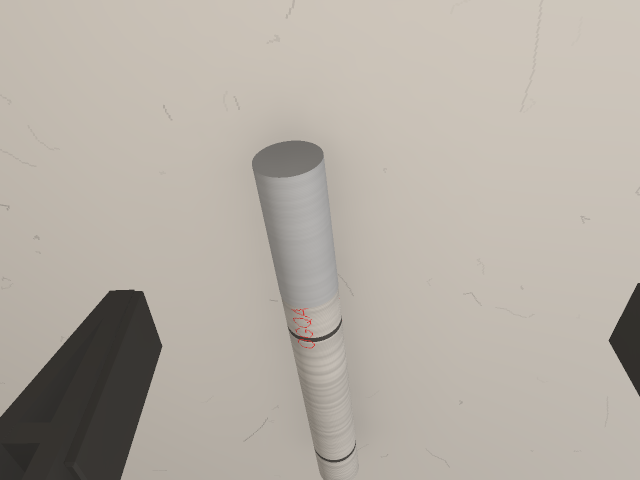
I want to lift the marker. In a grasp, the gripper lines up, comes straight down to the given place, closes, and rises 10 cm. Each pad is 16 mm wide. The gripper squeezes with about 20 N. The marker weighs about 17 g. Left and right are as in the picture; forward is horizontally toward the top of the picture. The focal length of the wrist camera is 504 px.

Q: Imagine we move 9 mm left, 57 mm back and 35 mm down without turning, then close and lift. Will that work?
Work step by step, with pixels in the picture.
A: Open fingertips: (192, 359) and (473, 355)
Their height above the table: 7 mm
Way in: clear.
The fingers overlap it by 9 mm from their tips.
Width at the pads: 16 mm
Once gripped, the pads press on it head-on.
Weight: about 17 g
Center of mass: (320, 354), 3 mm horizontally from the middle of where it's gripped
The pads can hold that.
Answer: Yes
